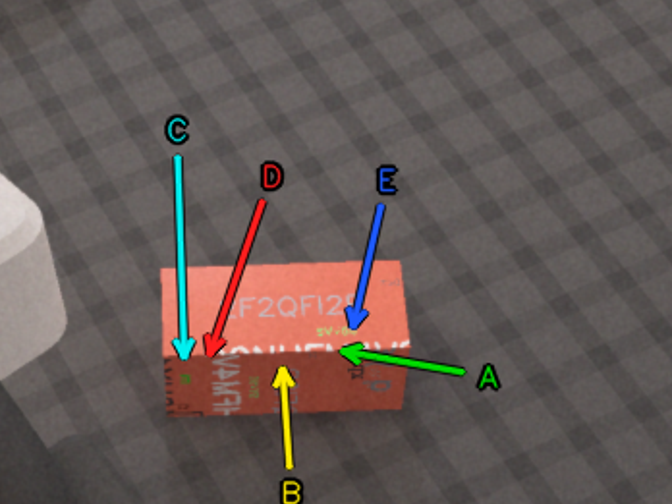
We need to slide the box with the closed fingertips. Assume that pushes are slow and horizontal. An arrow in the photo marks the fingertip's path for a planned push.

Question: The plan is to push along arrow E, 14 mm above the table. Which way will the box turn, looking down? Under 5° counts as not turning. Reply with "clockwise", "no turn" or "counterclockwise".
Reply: clockwise
